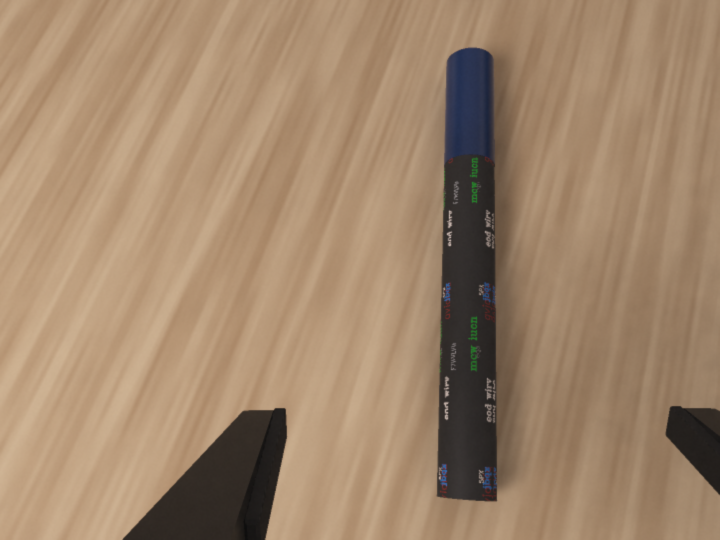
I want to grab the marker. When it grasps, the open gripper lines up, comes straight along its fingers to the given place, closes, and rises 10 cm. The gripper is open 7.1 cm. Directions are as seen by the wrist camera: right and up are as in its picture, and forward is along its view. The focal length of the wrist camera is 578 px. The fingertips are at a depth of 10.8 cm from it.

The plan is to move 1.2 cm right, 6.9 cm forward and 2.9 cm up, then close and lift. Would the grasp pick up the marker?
Yes
